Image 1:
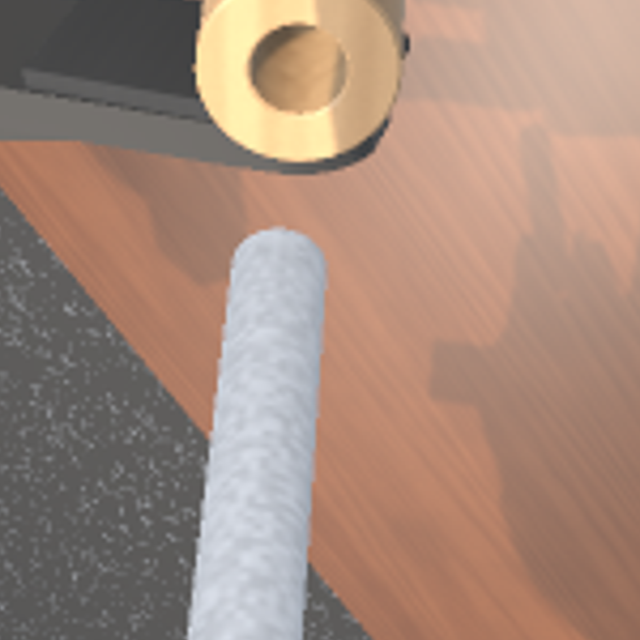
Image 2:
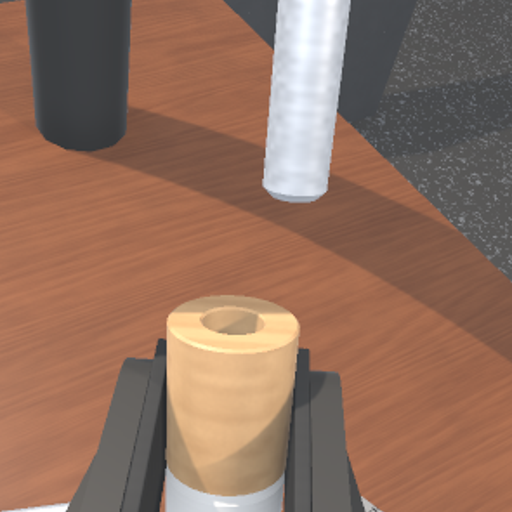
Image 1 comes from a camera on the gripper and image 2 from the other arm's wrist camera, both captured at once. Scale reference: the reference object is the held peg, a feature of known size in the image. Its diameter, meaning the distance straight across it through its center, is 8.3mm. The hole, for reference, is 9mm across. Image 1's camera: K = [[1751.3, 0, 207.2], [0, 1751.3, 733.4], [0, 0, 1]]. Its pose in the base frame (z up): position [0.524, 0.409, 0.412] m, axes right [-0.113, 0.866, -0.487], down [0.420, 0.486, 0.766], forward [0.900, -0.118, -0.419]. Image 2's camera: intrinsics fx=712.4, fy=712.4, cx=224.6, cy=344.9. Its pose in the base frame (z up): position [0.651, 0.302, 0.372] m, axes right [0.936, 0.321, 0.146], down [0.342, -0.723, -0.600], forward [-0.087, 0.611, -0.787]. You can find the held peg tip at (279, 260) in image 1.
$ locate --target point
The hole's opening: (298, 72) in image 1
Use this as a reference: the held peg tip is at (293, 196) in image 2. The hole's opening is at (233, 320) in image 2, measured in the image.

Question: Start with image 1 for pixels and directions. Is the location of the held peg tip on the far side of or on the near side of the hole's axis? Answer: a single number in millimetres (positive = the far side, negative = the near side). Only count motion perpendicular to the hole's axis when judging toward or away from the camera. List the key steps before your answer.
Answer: Image 1: tip at (279, 260), hole at (298, 72)
Image 2: tip at (293, 196), hole at (233, 320)
Let g be the gap along the axis, d the offset away from image 1's camera, and s the offset to the right in image 1
s ≈ -0.1 mm
In image 1 it looks 15.7 mm out along the axis: 0.51 g + 0.86 d = 15.7
In image 2 it looks 16.7 mm out along the axis: 0.91 g - 0.05 d + 0.42 s = 16.7
Solving: g = 18.8 mm, d = 7.1 mm
Answer: 7.1
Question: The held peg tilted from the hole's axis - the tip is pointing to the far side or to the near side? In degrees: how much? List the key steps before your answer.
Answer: If it were straight, the held peg would be seen about 36° from end-on
It's seen about 37° from end-on
Its tail end leans 37 - 36 = 1° to the far side, so its tip points to the near side
Answer: 1° to the near side
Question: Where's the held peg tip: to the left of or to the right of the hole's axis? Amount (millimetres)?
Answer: 0.1 mm left
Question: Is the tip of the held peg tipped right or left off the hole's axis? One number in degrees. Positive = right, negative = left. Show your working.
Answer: Tip at (279, 260)
30 mm back along its center line: (257, 500)
If it were straight, that would be at (258, 495)
The difference has a component of 0.2 px left
At about 12.83 px/mm, that's 0.2 / 12.83 = 0.0 mm
Its tail end leans asin(0.0 / 30) = 0° that way
Answer: 0
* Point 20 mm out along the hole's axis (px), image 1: (286, 199)
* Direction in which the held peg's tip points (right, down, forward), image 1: [0.08, -0.79, 0.61]
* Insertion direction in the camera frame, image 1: [0.08, -0.78, 0.62]
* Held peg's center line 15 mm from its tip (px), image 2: (306, 74)
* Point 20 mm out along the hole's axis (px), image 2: (240, 182)
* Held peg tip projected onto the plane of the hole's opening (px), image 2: (282, 325)
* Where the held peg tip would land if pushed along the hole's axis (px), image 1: (291, 140)
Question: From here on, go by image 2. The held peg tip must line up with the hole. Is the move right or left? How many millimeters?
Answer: 7.1 mm left
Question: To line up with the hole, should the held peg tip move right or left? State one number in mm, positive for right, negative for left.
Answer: -7.1
